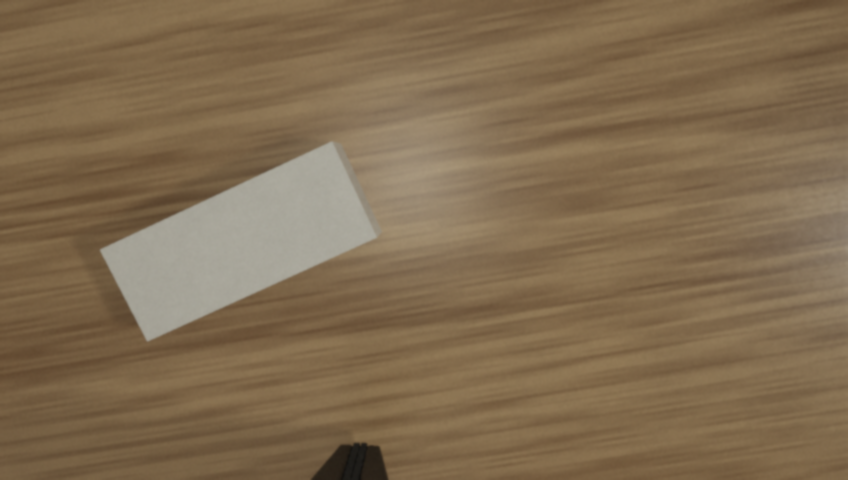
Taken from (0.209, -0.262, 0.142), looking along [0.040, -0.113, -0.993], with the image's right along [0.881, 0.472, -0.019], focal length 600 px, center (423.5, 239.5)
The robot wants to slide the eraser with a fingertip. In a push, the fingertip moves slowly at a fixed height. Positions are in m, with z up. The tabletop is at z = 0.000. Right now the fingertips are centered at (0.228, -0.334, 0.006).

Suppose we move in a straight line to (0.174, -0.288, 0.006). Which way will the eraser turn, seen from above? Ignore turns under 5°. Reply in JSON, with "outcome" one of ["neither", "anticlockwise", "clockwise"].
{"outcome": "anticlockwise"}
